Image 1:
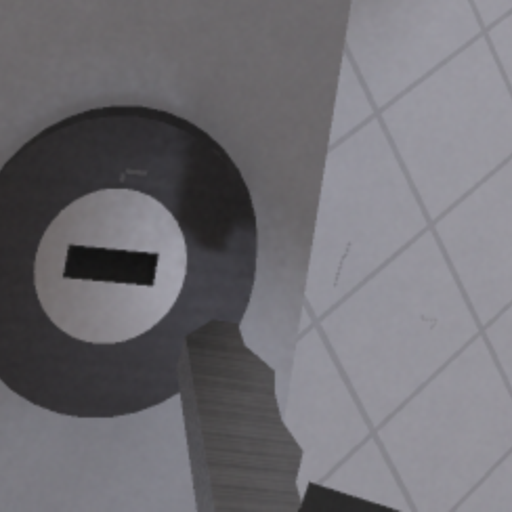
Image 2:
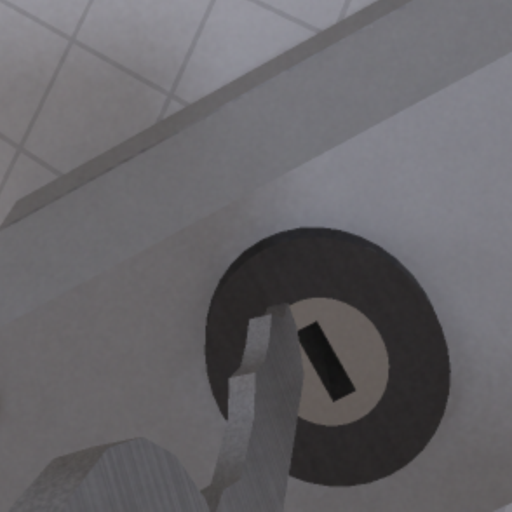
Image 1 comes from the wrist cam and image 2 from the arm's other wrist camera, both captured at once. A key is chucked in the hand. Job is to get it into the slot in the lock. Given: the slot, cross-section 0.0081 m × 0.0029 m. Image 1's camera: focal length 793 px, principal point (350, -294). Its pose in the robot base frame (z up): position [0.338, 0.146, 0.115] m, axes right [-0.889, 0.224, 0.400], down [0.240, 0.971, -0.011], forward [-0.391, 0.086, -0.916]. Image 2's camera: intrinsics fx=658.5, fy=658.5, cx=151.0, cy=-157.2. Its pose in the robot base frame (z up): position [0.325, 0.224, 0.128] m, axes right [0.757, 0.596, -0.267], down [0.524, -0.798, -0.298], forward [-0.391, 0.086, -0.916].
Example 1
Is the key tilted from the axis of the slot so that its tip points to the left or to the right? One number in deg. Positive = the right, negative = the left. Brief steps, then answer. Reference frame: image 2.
Tip at (281, 316)
20 mm back along its center line: (244, 474)
If it were straight, that would be at (302, 509)
The difference has a component of 53.3 px to the left
At about 14.3 px/mm, that's 53.3 / 14.3 = 3.7 mm
Its tail end leans asin(3.7 / 20) = 11° that way, so its tip points to the right
=> +11
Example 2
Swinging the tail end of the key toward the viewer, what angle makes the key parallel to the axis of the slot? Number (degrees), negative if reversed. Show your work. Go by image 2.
Tip at (281, 316)
20 mm back along its center line: (244, 474)
If it were straight, that would be at (302, 509)
The difference has a component of 30.9 px toward the viewer
At about 15.11 px/mm, that's 30.9 / 15.11 = 2.0 mm
Its tail end leans asin(2.0 / 20) = 6° that way, so its tip points away from the viewer
=> -6
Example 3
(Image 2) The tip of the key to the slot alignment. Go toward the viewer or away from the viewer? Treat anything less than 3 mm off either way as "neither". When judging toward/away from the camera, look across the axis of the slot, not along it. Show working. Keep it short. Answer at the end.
Image 2: tip at (281, 316), slot at (324, 360)
Image 1: tip at (221, 336), slot at (111, 265)
Let g be the gap along the axis, d the offset away from image 2's camera, and s the offset to the right in image 2
s ≈ -3.7 mm
In image 2 it looks -3.7 mm out along the axis: 0.58 g + 0.82 d + 0.03 s = -3.7
In image 1 it looks 3.1 mm out along the axis: 0.53 g - 0.23 d + 0.82 s = 3.1
Solving: g = 7.4 mm, d = -9.6 mm
=> Away
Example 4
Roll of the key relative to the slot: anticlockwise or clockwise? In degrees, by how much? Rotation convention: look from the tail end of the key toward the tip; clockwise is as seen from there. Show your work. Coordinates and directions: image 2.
Across its tip, its midline runs from (271, 319) to (292, 314)
Matched to the slot, that would run from (272, 321) to (291, 312)
So it's rolled about 8° clockwise
=> Clockwise, 8°
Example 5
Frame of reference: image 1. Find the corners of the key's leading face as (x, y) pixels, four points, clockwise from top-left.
(212, 319), (237, 323), (229, 353), (203, 350)
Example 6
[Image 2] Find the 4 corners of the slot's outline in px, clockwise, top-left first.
(293, 332), (316, 320), (356, 390), (333, 401)
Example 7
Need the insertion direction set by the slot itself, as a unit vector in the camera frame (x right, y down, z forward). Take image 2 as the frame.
[0.12, 0.05, 0.99]
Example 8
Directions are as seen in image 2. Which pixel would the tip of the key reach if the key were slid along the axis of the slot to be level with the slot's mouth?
(276, 272)
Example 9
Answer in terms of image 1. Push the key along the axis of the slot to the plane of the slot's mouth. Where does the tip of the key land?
(224, 278)
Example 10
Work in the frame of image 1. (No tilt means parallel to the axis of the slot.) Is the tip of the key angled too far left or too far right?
Too far left
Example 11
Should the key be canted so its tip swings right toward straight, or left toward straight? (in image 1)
Right
